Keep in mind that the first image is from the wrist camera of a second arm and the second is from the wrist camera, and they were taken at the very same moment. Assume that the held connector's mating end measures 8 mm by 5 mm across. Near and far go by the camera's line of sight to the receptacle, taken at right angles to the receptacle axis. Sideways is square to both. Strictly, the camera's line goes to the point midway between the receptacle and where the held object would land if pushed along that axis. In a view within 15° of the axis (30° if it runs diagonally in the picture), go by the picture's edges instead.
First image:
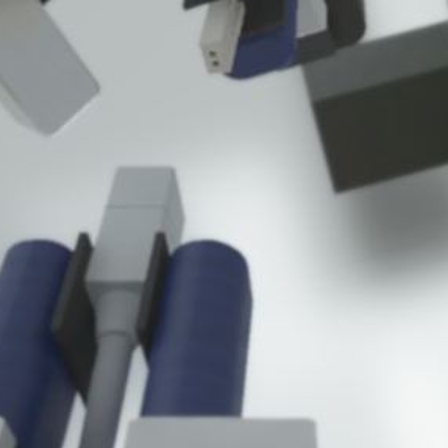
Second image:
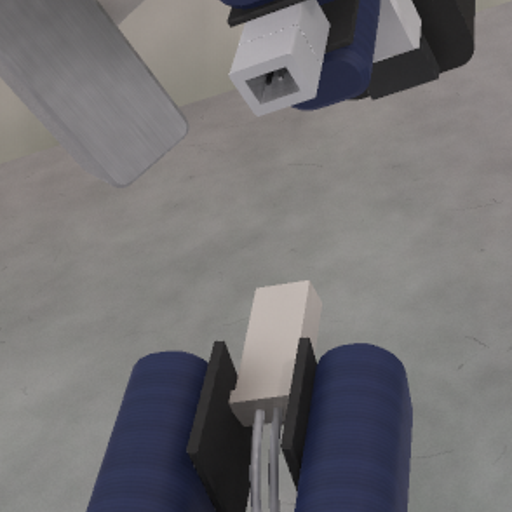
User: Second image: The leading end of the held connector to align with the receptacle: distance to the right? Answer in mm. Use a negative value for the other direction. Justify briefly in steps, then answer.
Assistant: Tip at (289, 294), receptacle at (272, 85)
Gap along the axis ≈ 51.8 mm
Pushed straight in, it lands at (328, 86)
Its miss has a component of 54.4 px to the right
Scale that way ≈ 5.83 px/mm
Offset = 54.4 / 5.83 = 9.3 mm
So: -9.3
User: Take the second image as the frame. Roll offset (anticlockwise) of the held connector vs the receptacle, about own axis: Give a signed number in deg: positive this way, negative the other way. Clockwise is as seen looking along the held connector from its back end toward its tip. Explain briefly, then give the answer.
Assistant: Across its tip, its midline runs from (263, 298) to (316, 290)
Matched to the receptacle, that would run from (265, 300) to (314, 287)
So it's rolled about 8° clockwise
So: -8
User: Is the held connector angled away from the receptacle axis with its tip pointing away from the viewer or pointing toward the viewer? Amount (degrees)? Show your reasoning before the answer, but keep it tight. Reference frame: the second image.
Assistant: Tip at (289, 294)
20 mm back along its center line: (269, 408)
If it were straight, that would be at (269, 404)
The difference has a component of 3.3 px away from the viewer
At about 4.58 px/mm, that's 3.3 / 4.58 = 0.7 mm
Its back end leans asin(0.7 / 20) = 2° that way, so its tip points toward the viewer
So: Toward, 2°
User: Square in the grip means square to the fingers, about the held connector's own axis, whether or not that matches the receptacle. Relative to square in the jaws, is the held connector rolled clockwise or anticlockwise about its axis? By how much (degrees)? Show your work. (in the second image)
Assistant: Across its tip, its midline runs from (263, 298) to (316, 290)
Square in the fingers, that would run from (261, 295) to (317, 293)
So it's rolled about 10° anticlockwise
So: Anticlockwise, 10°
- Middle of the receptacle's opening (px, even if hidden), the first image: (151, 195)
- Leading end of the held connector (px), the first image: (214, 59)
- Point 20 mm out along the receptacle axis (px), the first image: (169, 118)
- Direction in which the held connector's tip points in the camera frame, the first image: [-0.03, 0.74, -0.67]
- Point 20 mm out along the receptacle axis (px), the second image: (255, 155)
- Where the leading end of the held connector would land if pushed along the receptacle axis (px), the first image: (181, 233)
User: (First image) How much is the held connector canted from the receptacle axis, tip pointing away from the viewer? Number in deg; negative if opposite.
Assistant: 1
